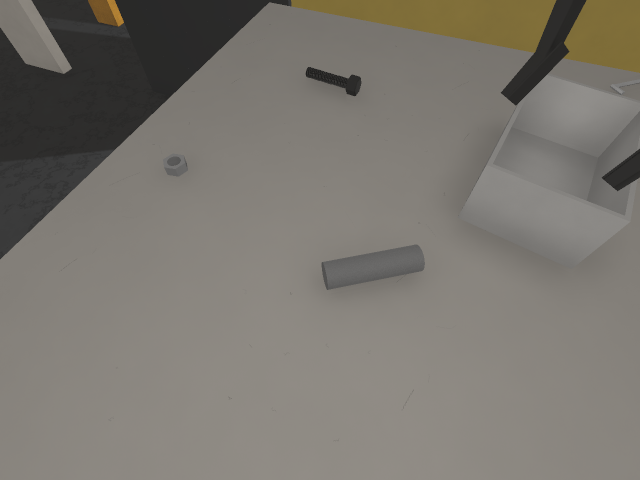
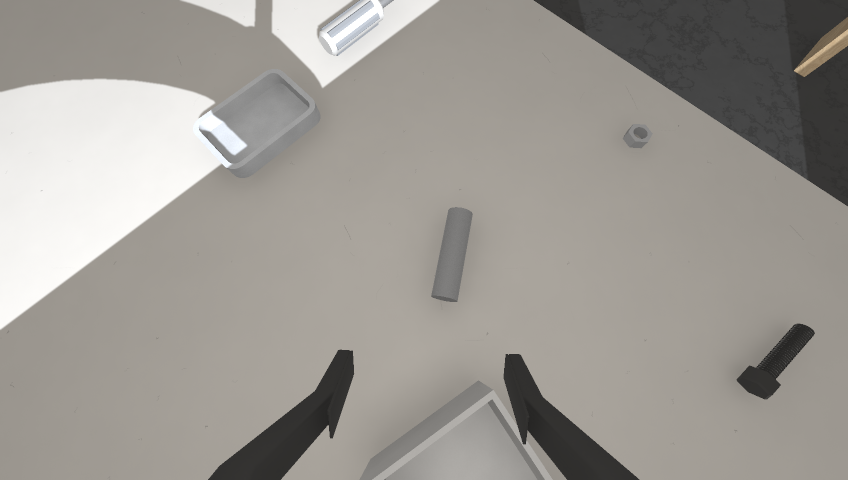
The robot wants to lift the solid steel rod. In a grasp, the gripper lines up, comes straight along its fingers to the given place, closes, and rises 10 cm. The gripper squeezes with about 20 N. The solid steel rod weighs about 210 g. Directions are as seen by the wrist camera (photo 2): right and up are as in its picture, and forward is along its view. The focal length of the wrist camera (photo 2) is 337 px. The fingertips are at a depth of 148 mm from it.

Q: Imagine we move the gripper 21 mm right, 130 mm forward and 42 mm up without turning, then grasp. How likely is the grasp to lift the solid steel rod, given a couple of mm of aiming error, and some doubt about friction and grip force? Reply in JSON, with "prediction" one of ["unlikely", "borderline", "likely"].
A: {"prediction": "likely"}

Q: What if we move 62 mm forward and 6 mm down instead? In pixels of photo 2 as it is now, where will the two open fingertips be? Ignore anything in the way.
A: (374, 336) and (480, 338)

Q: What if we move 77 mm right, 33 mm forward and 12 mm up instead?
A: (509, 318) and (634, 320)

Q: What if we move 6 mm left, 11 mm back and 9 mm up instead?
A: (334, 350) and (496, 354)

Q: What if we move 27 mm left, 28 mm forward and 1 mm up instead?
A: (313, 341) and (439, 344)
